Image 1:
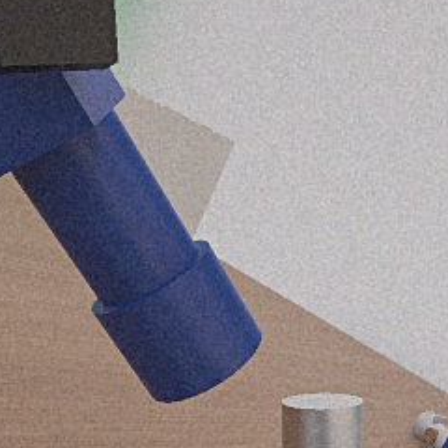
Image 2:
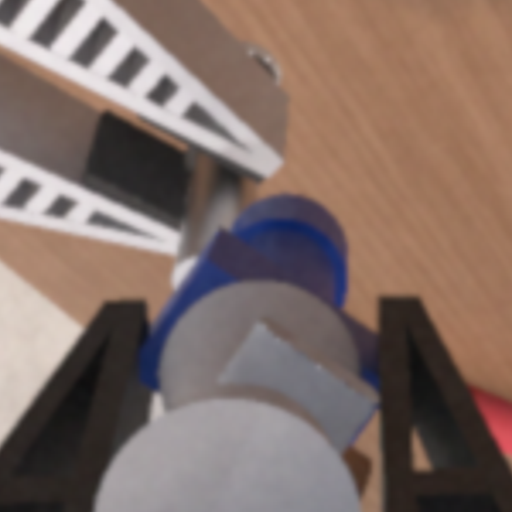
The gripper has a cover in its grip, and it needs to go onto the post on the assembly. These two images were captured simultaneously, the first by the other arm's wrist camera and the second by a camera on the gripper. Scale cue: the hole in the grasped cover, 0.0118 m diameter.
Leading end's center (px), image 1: (207, 364)
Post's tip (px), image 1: (322, 400)
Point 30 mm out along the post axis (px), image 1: (320, 181)
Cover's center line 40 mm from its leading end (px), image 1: (37, 100)
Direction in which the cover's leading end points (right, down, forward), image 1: [0.43, 0.78, 0.46]
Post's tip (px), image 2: (209, 282)
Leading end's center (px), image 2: (286, 254)
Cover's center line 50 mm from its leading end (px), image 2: (259, 381)
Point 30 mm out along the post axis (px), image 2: (184, 453)
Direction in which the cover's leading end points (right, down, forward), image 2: [-0.02, -0.06, 1.00]
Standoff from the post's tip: 4.7 mm
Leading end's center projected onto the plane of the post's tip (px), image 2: (288, 230)
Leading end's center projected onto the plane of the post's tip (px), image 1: (208, 396)

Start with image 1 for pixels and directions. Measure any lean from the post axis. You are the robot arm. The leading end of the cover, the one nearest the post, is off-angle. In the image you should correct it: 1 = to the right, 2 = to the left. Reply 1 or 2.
2

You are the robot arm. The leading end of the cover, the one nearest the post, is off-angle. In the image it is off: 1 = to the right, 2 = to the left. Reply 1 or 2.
1

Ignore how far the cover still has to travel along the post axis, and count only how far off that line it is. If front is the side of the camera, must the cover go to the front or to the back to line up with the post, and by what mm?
To the front, 4.9 mm.

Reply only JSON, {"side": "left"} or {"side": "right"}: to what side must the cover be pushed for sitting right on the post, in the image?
{"side": "right"}

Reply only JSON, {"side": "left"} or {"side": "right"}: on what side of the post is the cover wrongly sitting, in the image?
{"side": "left"}

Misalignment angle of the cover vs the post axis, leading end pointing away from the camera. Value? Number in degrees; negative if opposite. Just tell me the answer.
17

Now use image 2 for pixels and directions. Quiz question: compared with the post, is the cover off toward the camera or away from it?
Toward it

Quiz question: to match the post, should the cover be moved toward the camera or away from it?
Away from it
